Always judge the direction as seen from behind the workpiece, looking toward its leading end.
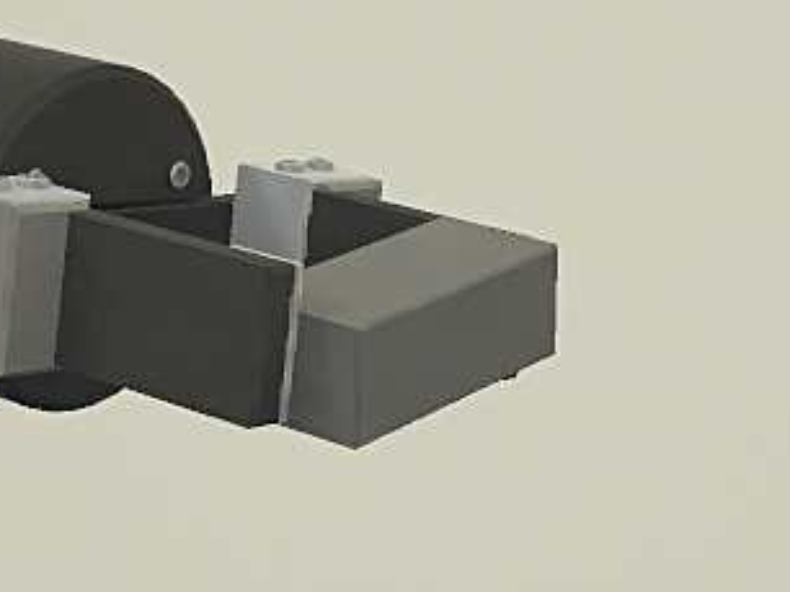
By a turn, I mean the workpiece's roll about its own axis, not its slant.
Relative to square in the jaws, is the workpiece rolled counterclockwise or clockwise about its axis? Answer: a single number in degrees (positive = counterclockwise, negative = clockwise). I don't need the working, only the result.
-10

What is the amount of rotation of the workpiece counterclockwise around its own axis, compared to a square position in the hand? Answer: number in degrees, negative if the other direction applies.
-10
